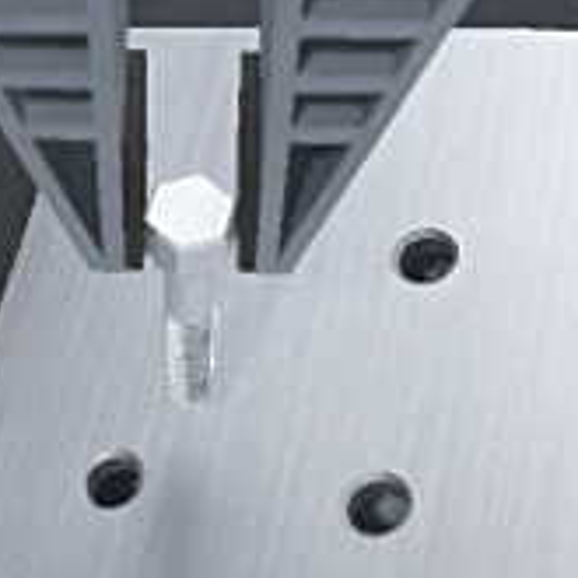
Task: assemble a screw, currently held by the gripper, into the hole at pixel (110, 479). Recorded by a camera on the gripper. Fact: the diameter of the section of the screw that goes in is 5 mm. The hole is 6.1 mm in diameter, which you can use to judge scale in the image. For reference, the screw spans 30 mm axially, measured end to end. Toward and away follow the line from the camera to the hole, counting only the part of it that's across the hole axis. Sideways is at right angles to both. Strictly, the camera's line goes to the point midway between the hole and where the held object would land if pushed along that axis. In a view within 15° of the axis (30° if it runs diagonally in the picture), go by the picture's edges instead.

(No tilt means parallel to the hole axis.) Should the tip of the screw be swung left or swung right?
It should be swung right.

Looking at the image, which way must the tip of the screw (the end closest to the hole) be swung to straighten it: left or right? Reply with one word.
right

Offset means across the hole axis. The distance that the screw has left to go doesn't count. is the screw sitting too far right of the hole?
yes
